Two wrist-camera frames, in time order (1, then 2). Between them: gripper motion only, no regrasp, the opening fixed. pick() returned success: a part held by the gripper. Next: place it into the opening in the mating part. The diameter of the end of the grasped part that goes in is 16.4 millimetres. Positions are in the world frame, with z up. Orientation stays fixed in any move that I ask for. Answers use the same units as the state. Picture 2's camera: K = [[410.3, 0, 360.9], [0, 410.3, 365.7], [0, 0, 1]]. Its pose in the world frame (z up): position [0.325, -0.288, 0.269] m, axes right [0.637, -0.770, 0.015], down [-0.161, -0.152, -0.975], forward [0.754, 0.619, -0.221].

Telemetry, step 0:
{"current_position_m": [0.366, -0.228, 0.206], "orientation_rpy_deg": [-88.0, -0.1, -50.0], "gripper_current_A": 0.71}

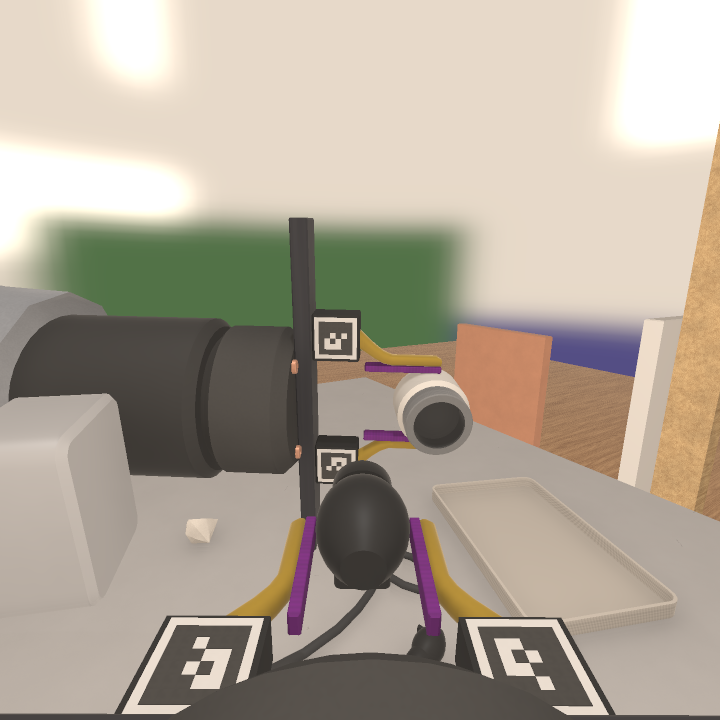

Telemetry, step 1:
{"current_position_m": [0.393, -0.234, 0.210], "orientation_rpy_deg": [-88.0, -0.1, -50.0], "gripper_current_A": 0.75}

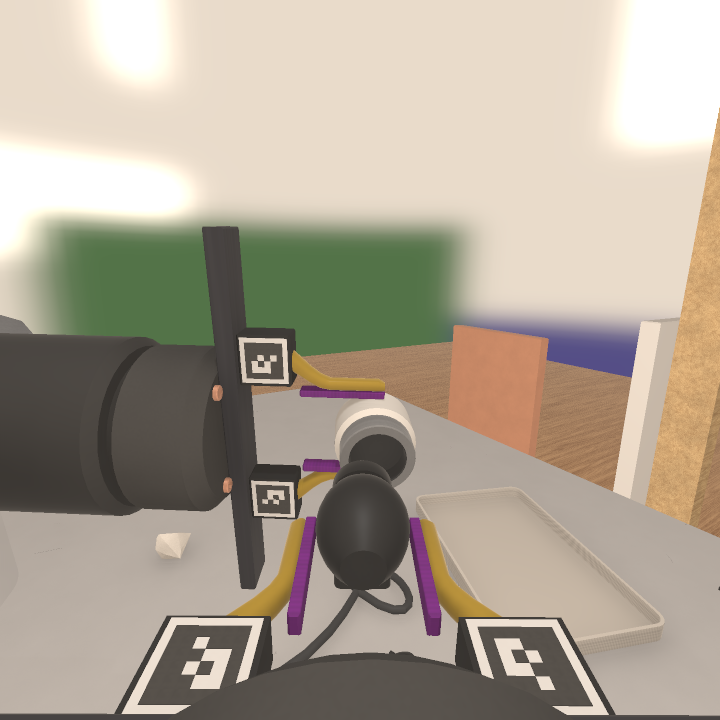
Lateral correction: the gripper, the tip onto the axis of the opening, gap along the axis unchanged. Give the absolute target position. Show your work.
Now at [0.393, -0.234, 0.210]
Move by [0.003, -0.004, 0.002]
x: 0.393 + 0.003 = 0.396
y: -0.234 - 0.004 = -0.238
z: 0.210 + 0.002 = 0.212
Answer: [0.396, -0.238, 0.212]
